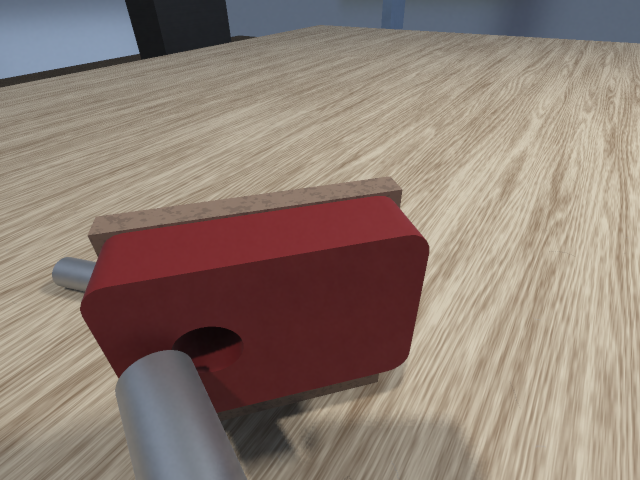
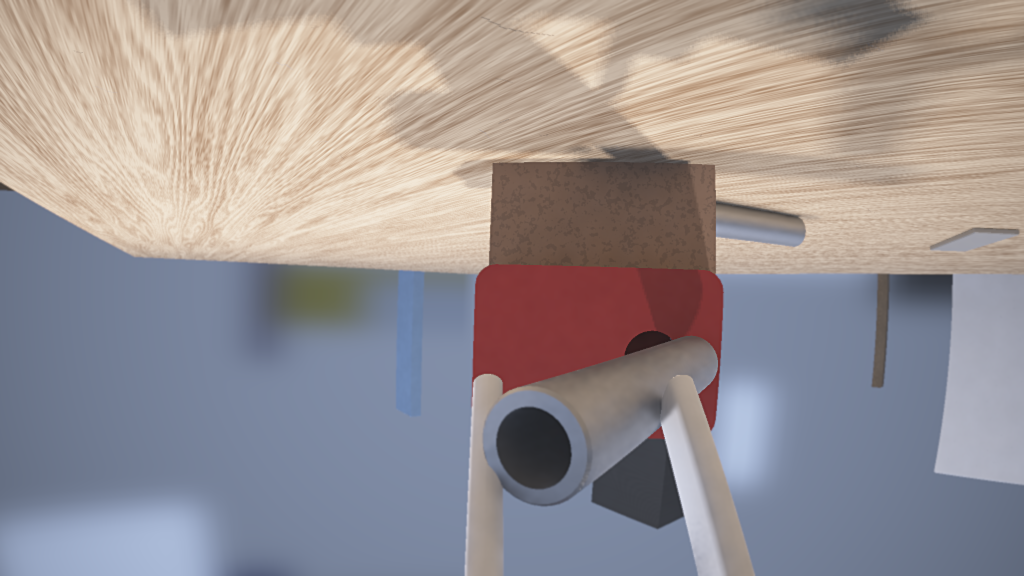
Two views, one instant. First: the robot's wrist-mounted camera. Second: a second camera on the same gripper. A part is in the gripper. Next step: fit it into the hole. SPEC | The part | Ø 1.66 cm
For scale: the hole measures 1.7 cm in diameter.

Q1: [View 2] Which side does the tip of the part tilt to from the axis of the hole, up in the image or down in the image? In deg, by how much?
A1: 0 deg
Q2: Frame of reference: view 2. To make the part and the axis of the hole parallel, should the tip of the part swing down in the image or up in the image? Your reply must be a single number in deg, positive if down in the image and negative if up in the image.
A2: 0
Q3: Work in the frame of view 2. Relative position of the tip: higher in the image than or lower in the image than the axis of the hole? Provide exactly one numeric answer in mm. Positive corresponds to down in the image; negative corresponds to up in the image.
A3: +0.9
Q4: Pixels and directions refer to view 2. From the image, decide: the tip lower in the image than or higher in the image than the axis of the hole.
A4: lower
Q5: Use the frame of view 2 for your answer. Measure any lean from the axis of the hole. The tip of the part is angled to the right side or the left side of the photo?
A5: It is angled to the right side.
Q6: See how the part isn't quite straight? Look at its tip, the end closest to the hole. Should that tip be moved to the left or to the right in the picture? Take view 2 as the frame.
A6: Left
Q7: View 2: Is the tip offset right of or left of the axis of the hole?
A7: right
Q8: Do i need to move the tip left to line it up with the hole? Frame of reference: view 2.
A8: yes
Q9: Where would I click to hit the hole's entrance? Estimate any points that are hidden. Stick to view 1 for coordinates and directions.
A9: (208,350)
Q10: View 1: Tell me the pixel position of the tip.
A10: (156,379)
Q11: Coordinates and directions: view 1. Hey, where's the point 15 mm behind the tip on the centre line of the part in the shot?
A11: (175,434)
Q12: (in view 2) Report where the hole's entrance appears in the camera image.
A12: (651,358)
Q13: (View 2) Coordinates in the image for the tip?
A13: (690,363)
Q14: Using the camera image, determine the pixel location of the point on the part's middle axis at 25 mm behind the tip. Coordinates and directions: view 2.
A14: (669,375)
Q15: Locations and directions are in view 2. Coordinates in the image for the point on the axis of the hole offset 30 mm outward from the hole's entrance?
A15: (658,372)
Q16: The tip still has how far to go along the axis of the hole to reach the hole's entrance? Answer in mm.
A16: 5.3 mm
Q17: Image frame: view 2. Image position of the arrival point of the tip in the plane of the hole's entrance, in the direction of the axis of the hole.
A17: (688,361)
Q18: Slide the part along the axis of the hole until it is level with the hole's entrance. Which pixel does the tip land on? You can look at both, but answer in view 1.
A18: (158,359)
